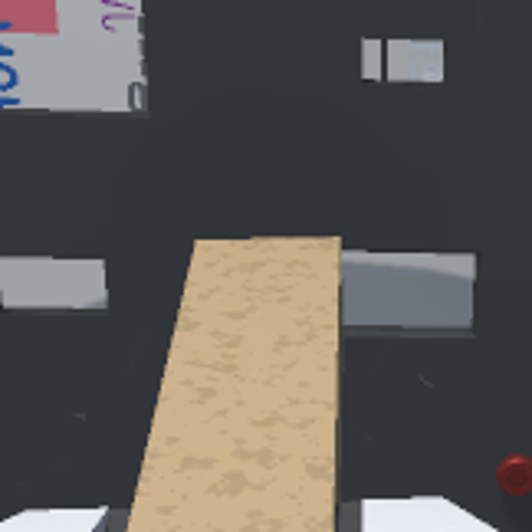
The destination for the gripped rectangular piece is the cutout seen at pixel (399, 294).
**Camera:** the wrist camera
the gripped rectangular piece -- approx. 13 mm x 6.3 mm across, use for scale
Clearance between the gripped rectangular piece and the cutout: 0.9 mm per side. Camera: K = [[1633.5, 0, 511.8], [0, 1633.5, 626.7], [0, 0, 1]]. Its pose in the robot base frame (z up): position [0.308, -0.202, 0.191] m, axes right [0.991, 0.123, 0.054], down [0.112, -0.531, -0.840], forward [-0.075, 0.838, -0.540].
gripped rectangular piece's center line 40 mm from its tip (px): x=246, y=473

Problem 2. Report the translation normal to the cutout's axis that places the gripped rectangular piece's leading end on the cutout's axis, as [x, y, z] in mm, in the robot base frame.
[11.8, 2.4, -5.0]

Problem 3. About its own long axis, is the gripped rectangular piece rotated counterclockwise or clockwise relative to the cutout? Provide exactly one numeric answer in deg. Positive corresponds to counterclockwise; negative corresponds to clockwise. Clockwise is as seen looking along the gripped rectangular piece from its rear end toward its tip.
+3
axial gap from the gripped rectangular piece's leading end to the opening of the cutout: 7.9 mm

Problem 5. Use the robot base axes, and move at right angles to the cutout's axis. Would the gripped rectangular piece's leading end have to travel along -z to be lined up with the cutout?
yes

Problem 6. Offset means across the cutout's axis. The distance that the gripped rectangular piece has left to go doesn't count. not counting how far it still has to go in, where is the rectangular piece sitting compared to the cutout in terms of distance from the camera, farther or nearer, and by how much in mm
nearer, 4.6 mm

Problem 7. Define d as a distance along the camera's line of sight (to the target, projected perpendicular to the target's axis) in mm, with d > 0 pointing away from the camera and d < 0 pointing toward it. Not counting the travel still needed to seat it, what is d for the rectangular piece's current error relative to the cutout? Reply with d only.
-4.6

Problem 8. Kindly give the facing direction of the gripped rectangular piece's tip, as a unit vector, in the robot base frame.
[-0.20, 0.98, 0.00]
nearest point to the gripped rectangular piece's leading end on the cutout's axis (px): x=401, y=325
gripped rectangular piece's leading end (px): x=270, y=271
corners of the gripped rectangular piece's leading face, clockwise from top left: x=196, y=240, x=340, y=237, x=343, y=302, x=202, y=305
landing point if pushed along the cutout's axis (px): x=274, y=242

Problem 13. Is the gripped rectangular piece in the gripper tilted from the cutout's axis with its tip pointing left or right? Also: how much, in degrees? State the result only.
0 degrees
